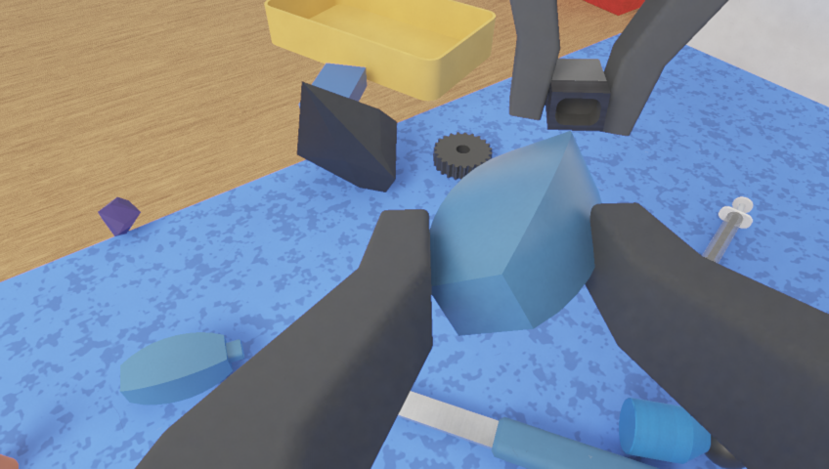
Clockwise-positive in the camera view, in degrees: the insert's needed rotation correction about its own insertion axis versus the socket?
31°
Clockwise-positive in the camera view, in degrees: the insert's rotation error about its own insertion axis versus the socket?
-31°
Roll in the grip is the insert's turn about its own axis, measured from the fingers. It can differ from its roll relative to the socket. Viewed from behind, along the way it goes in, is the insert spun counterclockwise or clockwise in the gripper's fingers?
counterclockwise
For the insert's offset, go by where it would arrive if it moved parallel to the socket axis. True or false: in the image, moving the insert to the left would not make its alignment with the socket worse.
False
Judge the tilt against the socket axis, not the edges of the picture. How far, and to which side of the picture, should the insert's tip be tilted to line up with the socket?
15° to the left
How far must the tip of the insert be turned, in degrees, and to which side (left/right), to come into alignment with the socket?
15 degrees, left
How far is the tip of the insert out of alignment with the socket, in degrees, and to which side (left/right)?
15 degrees, right
